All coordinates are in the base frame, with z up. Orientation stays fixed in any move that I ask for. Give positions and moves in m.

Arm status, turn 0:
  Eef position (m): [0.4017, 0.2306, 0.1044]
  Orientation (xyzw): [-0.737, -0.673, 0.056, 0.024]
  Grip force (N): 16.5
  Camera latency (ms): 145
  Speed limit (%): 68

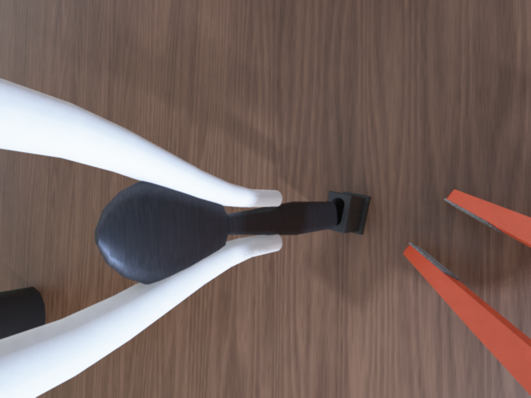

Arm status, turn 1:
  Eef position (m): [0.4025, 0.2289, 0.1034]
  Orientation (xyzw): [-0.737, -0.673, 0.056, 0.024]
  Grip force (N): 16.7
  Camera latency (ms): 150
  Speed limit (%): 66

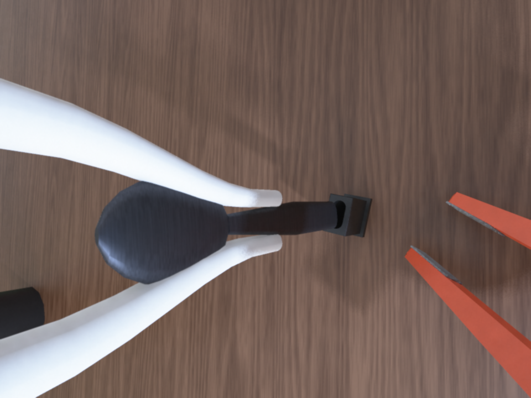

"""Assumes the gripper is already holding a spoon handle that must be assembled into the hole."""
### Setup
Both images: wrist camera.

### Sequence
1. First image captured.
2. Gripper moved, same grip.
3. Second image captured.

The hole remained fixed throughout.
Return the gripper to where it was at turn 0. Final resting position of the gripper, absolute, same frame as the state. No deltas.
[0.4017, 0.2306, 0.1044]
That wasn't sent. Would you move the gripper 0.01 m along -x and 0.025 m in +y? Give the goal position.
[0.3925, 0.2539, 0.1034]
